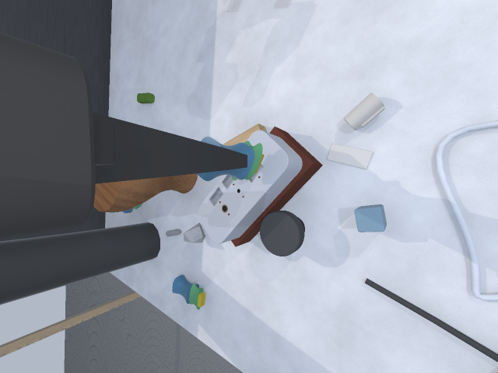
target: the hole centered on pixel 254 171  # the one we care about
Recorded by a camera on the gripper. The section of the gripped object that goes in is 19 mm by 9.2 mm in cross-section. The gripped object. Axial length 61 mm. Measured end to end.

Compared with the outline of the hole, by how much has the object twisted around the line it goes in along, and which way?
Anticlockwise, 15°.
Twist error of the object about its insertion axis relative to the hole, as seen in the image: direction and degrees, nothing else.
counterclockwise 15°
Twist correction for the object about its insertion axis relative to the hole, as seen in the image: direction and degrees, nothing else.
clockwise 15°
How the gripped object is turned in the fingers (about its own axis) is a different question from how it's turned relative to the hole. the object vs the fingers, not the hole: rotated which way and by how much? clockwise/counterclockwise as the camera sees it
clockwise, 28°
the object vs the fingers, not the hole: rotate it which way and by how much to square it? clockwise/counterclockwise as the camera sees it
counterclockwise, 28°
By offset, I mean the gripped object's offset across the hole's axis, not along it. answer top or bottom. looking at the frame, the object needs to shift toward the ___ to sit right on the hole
bottom
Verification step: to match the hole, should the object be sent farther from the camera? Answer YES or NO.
YES
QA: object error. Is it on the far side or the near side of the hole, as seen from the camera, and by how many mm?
Near side, 6.5 mm
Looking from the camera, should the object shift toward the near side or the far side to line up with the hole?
Far side
